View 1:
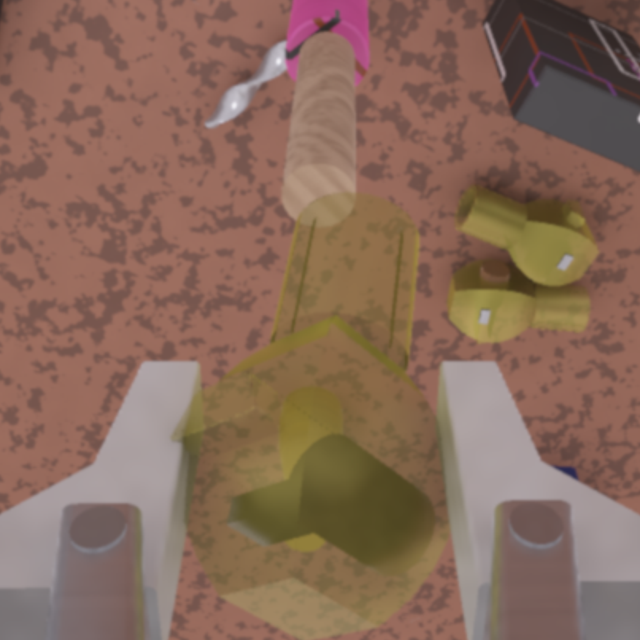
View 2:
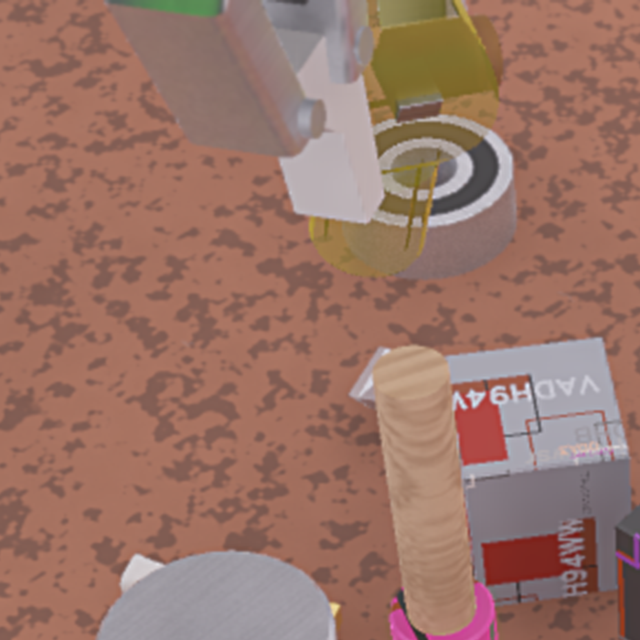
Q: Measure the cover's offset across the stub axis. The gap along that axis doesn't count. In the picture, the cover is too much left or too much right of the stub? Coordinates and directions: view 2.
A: Too much left
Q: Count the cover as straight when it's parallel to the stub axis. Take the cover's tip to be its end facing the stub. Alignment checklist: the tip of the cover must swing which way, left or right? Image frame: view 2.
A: right
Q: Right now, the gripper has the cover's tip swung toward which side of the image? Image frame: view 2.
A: Left
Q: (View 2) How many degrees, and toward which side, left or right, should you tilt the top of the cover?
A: 10 degrees, left
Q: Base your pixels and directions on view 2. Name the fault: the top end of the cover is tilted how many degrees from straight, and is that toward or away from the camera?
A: 12 degrees toward the camera
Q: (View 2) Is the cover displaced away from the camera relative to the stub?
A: Yes
